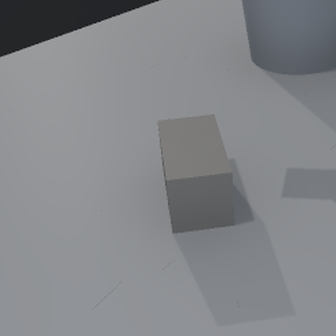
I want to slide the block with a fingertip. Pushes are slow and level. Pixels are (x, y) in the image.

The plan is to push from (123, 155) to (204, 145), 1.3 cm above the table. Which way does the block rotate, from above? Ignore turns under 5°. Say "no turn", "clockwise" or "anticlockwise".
clockwise
